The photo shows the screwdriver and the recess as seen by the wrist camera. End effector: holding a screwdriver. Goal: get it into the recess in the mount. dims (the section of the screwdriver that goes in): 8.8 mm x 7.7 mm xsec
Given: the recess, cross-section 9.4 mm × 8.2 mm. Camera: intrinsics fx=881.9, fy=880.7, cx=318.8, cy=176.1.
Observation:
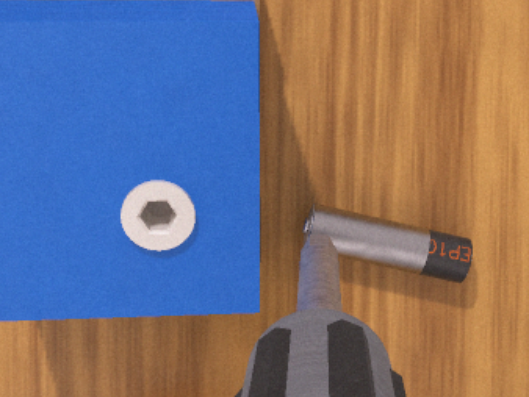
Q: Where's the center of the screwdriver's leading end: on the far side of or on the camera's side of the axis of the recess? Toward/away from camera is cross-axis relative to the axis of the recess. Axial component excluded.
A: Far side
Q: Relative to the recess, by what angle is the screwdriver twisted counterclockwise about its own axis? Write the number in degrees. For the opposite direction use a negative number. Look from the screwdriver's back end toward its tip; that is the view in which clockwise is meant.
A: 1
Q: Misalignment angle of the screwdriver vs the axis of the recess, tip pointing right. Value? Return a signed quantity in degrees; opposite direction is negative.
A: 6
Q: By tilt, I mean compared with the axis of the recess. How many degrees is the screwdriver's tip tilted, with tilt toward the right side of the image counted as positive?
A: 6°
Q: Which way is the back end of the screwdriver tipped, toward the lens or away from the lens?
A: Toward the lens
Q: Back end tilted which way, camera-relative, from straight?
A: Toward the camera.
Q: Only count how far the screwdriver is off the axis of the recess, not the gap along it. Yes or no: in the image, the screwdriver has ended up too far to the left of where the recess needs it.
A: No
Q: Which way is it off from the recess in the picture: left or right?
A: Right
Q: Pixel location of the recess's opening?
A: [158, 217]
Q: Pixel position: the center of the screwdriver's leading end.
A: [319, 250]
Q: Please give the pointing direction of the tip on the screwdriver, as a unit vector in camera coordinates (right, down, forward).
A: [0.00, -0.20, 0.98]
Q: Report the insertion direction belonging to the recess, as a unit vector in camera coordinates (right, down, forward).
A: [-0.10, -0.34, 0.94]
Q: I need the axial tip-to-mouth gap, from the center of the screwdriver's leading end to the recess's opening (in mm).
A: 19.1 mm
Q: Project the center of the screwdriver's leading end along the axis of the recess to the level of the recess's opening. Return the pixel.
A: [311, 219]
